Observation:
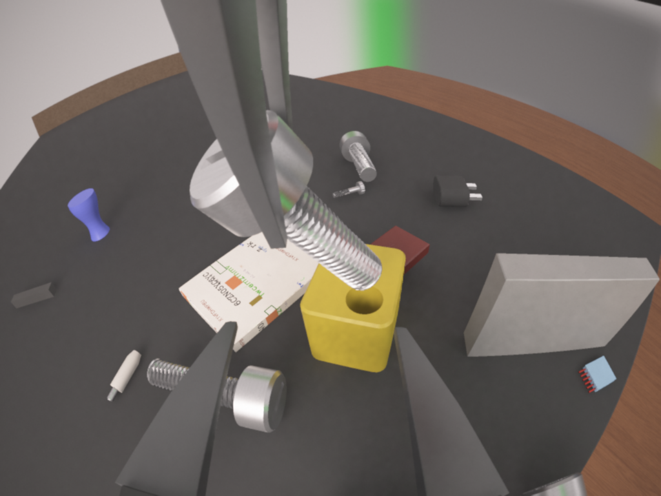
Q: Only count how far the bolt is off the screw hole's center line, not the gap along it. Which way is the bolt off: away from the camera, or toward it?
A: toward

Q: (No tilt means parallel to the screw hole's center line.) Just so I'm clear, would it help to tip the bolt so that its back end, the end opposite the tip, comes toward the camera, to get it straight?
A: No

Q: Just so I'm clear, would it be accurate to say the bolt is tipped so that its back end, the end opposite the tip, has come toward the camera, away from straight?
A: Yes

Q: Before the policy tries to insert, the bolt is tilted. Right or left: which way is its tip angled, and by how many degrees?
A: Right, 27 degrees

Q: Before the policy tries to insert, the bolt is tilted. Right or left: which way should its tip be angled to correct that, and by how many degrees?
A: Left, 27 degrees

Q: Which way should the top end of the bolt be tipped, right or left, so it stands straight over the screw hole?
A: It should be tipped right.
